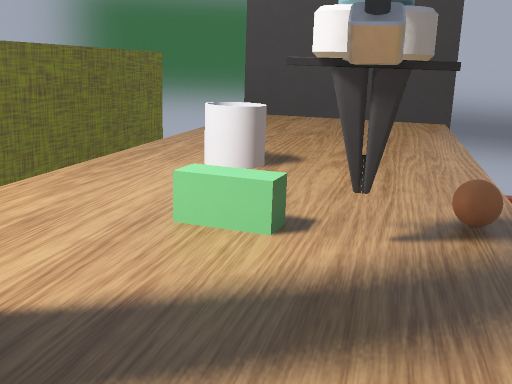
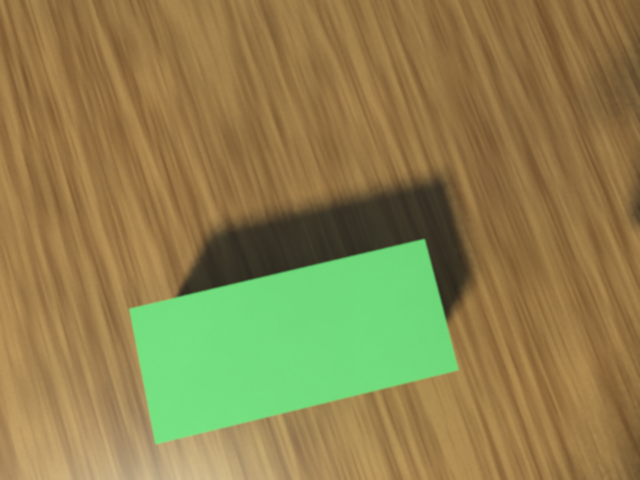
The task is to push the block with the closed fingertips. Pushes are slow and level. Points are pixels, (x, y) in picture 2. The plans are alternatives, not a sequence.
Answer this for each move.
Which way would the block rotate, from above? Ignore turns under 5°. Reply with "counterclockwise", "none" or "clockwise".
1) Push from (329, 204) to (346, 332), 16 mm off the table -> clockwise
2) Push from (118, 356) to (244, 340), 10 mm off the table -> none
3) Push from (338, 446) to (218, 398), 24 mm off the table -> clockwise
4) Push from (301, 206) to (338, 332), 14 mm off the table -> clockwise
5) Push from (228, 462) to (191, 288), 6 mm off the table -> clockwise
